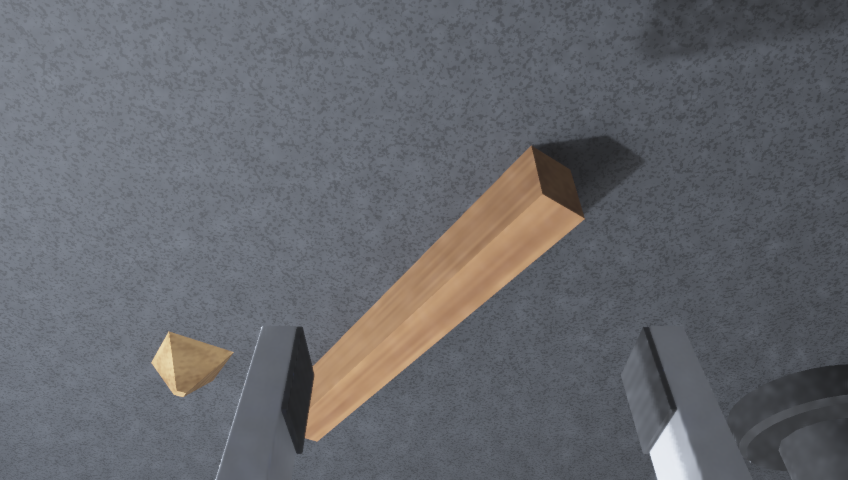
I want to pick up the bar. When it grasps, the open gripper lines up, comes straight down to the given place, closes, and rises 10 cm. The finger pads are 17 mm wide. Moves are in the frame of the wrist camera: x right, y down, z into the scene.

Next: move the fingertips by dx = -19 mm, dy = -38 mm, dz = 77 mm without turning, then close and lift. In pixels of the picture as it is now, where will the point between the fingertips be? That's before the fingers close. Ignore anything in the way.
[397, 197]

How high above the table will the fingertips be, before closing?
17 mm

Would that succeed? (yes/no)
no
